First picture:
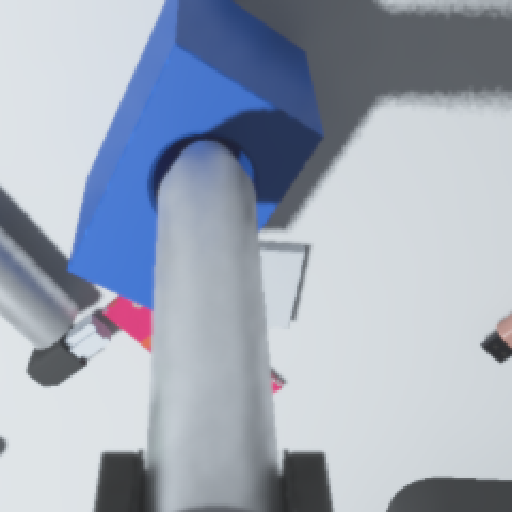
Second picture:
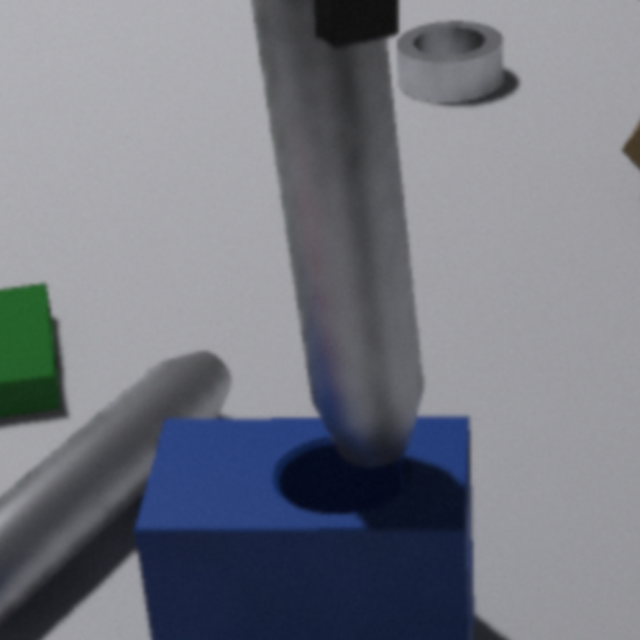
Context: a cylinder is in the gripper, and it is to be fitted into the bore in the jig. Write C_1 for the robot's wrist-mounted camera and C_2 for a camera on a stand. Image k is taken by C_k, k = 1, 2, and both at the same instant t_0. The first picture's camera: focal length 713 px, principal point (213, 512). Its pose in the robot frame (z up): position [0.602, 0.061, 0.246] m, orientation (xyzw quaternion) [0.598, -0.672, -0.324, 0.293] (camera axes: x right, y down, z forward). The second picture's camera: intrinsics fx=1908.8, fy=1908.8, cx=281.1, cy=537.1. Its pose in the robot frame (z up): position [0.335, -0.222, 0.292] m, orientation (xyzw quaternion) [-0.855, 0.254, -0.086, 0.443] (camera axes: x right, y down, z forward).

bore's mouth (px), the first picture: (203, 189)
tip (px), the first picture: (206, 169)
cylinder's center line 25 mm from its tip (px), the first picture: (207, 227)
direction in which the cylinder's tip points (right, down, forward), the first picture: [-0.02, -0.83, 0.56]
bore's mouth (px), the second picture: (341, 473)
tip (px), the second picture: (374, 445)
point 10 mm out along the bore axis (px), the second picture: (339, 435)
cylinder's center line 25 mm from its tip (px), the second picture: (362, 348)
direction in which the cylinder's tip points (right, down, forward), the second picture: [0.13, 0.77, 0.62]
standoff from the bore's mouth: 5 mm
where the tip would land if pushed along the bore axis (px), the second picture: (375, 465)
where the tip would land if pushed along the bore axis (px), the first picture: (206, 160)
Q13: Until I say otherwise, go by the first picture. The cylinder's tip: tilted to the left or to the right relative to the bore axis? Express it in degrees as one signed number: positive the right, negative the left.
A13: -1
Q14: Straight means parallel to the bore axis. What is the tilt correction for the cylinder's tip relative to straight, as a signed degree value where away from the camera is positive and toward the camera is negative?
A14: +4°
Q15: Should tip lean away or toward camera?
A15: away
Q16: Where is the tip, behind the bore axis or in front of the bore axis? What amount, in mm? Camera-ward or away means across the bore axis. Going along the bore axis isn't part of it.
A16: in front, 8 mm
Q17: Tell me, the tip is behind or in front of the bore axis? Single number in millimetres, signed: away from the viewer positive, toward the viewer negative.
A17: -8
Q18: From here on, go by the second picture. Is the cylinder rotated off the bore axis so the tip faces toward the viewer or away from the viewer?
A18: away
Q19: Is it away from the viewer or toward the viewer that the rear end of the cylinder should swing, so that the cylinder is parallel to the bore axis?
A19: away
